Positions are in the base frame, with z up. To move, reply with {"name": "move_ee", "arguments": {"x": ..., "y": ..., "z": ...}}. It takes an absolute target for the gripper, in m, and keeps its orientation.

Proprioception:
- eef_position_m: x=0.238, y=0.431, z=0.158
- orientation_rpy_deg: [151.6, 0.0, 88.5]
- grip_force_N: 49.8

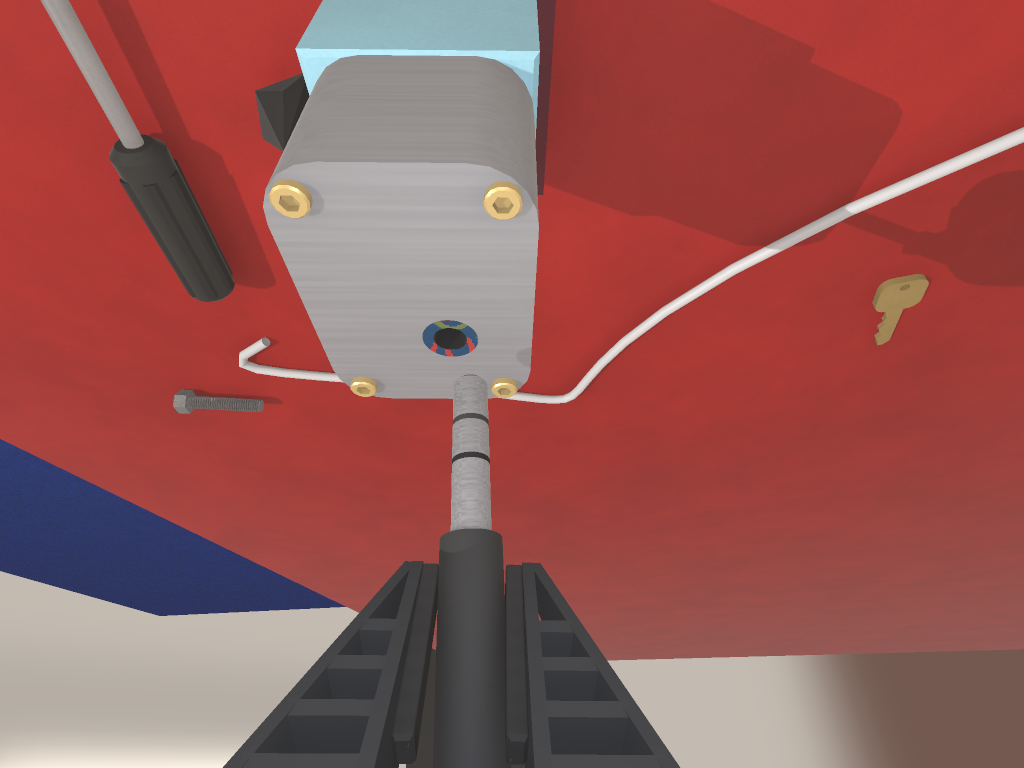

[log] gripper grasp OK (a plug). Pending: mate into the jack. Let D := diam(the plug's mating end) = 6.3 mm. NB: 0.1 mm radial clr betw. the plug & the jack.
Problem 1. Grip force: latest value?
49.8 N
